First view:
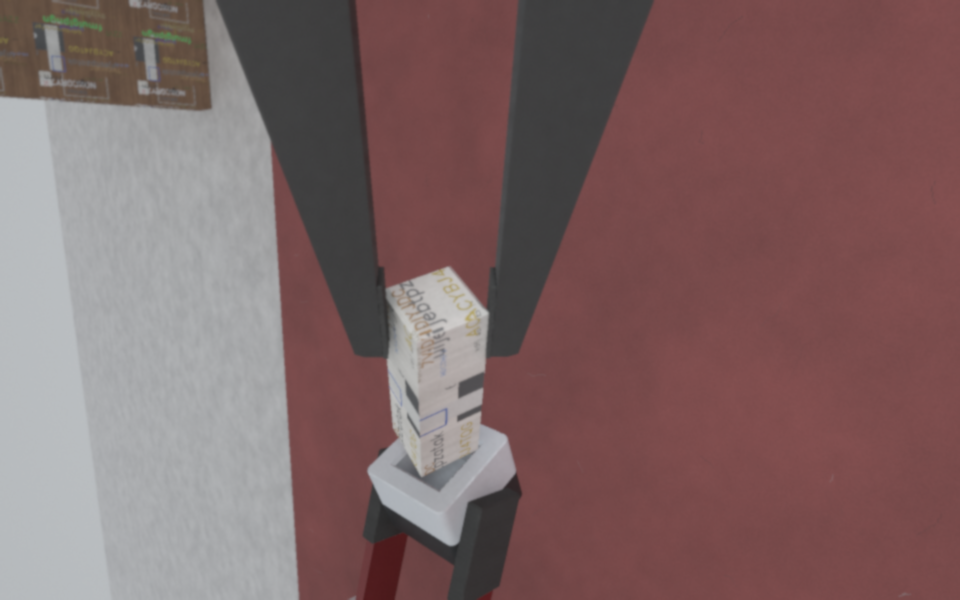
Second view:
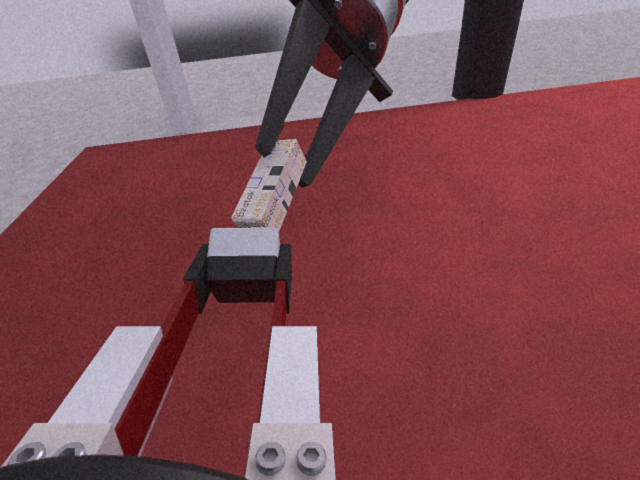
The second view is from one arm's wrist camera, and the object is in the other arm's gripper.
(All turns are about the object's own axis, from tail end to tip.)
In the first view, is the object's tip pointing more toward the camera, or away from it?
Away
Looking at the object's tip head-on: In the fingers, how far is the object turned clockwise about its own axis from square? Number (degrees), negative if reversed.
28
